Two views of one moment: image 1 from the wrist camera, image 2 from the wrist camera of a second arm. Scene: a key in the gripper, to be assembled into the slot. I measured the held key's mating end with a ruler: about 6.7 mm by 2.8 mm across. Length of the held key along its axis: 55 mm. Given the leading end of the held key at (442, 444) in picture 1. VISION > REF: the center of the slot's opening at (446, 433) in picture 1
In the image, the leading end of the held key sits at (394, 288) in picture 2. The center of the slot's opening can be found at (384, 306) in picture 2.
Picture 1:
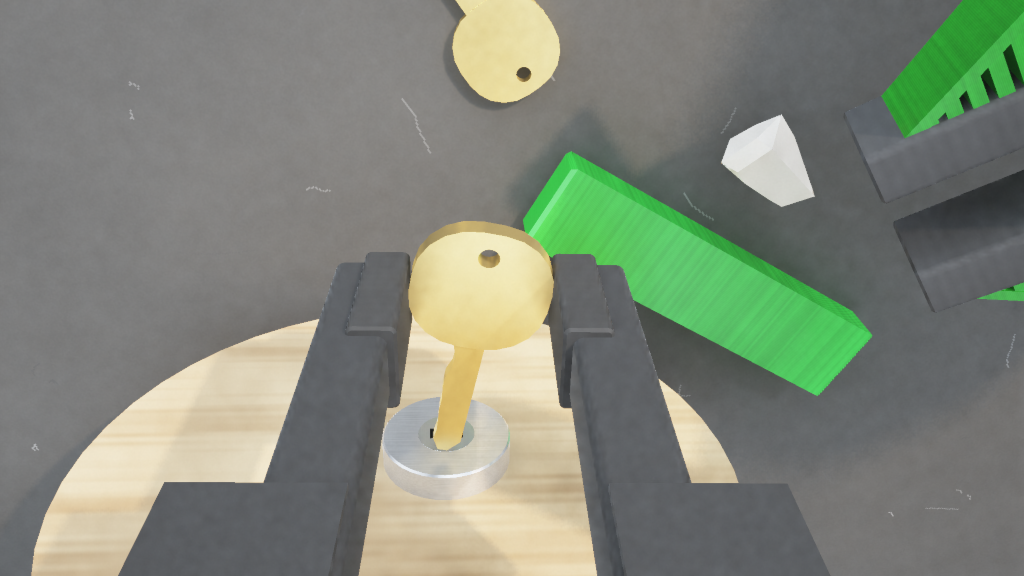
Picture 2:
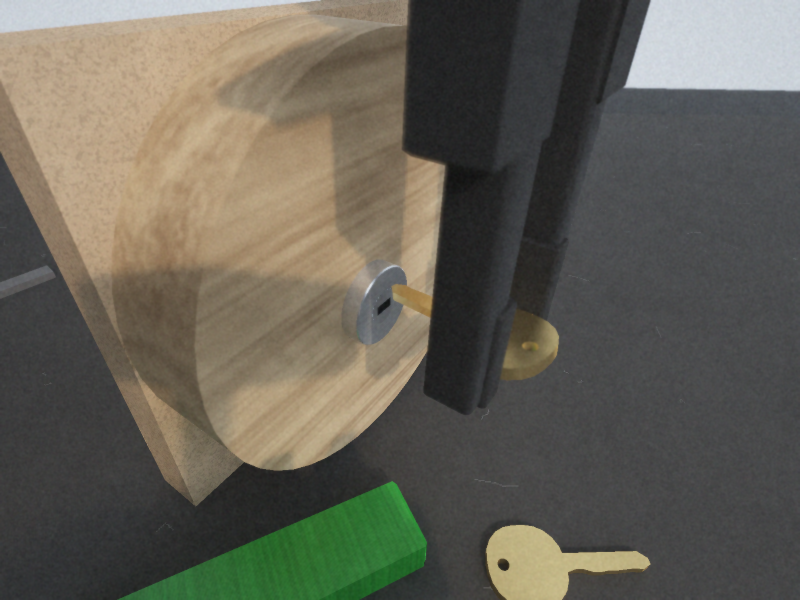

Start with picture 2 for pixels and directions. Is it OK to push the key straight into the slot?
Not yet. Swing the key's back end 13° away from the camera, pivoting on its tip. Move the key 0.0066 m down in the image and 0.0051 m away from the camera. Then push it straight in.
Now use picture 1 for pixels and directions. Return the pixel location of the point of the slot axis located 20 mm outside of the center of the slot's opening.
(445, 359)
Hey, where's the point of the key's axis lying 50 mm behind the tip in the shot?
(489, 253)
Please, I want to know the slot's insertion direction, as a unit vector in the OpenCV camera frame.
[-0.02, 0.88, 0.47]
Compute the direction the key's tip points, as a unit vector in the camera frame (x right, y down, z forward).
[-0.21, 0.80, 0.56]
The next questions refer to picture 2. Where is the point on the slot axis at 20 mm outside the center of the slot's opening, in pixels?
(435, 329)
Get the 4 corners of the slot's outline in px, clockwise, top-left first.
(377, 307), (390, 296), (390, 304), (377, 315)
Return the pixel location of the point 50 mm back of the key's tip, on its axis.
(529, 352)
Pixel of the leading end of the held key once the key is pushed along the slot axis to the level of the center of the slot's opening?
(385, 285)
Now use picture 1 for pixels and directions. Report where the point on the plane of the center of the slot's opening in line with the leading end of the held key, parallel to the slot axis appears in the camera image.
(442, 457)
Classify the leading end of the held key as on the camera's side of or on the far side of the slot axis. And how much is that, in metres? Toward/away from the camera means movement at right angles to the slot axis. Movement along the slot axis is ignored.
Camera's side, 0.0083 m
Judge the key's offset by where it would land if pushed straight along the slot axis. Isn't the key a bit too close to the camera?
Yes
